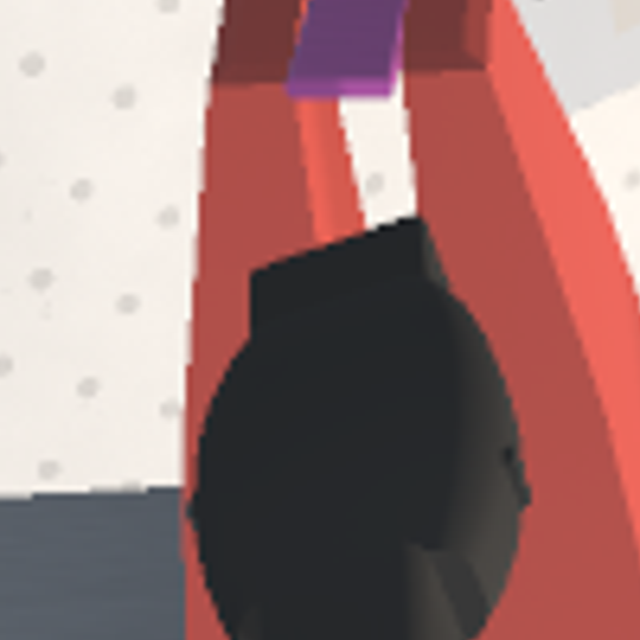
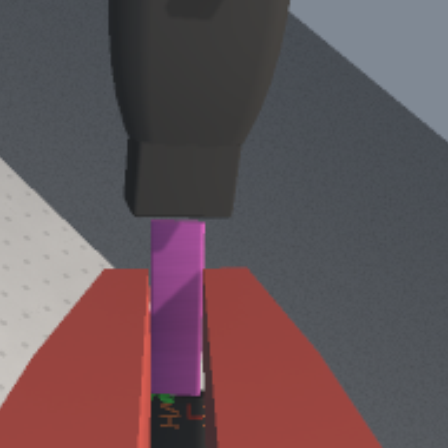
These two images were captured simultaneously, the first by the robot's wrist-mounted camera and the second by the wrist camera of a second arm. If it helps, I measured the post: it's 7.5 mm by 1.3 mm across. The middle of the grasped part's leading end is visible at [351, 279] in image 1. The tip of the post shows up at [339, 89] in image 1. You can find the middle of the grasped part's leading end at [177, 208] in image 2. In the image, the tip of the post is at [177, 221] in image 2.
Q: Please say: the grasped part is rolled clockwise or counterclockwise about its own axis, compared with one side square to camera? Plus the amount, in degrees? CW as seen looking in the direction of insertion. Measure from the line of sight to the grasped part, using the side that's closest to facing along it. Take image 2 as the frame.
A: counterclockwise, 16°

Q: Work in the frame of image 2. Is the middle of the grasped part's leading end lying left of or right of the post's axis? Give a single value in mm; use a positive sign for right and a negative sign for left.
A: 0

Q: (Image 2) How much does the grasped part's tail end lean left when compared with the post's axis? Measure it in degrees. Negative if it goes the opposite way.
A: -5

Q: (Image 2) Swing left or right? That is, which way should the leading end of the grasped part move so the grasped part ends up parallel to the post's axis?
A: right

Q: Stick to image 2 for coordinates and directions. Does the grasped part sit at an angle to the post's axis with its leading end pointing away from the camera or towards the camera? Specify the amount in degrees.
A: away, 3°

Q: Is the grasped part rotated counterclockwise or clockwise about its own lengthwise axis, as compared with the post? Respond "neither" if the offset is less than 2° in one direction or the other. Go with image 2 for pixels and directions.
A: counterclockwise

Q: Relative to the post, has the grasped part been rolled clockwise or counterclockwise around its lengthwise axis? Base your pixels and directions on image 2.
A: counterclockwise

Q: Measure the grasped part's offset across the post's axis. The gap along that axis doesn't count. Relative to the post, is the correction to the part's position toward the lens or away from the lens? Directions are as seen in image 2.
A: Away from the lens

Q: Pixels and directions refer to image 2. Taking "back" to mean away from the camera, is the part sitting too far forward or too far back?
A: too far forward
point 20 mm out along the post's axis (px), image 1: [312, 202]
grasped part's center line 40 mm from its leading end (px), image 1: [362, 596]
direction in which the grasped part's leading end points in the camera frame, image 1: [-0.07, -0.63, 0.77]
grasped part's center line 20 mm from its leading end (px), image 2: [195, 43]
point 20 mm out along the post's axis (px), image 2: [179, 72]
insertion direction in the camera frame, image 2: [-0.04, 0.90, 0.43]
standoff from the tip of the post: 5 mm
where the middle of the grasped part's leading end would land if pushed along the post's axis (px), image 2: [176, 249]
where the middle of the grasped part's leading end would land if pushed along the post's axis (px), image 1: [357, 248]
